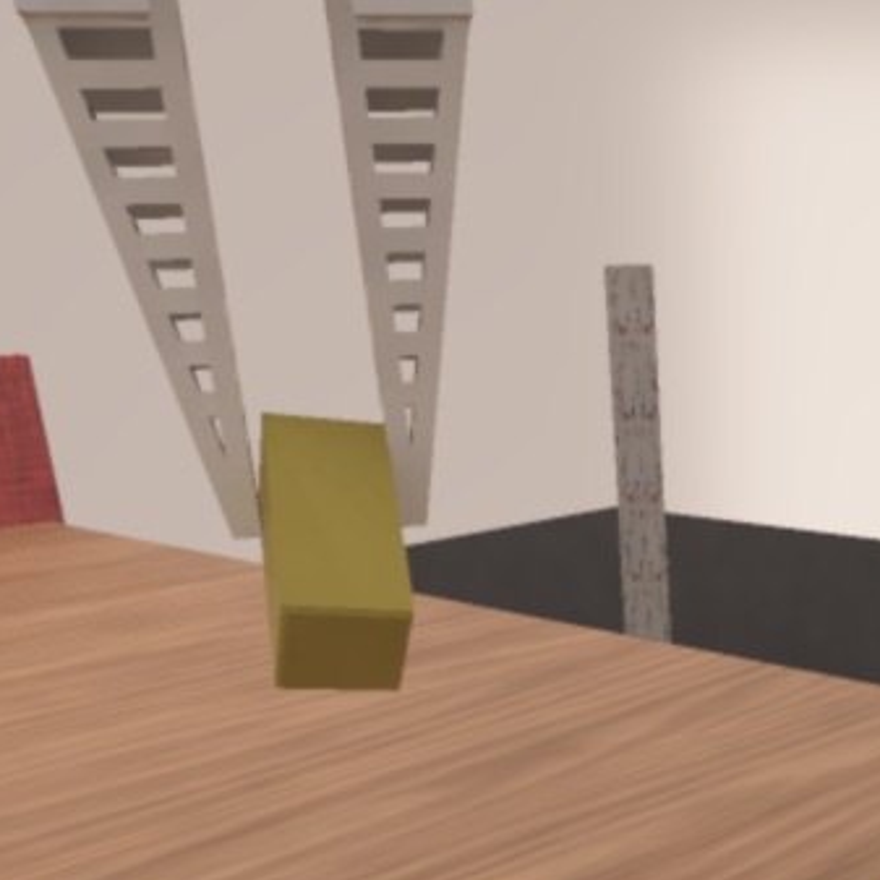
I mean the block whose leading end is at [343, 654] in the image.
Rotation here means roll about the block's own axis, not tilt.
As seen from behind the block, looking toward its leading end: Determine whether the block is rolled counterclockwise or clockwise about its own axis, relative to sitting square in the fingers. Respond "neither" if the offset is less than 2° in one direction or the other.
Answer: counterclockwise

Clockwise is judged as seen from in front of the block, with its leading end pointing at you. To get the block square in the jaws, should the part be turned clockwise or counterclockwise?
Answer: counterclockwise

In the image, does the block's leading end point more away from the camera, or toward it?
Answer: toward

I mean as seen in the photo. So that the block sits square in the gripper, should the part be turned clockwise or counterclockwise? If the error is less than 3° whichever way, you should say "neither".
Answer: counterclockwise

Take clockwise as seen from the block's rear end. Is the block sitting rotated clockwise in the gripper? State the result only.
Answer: no
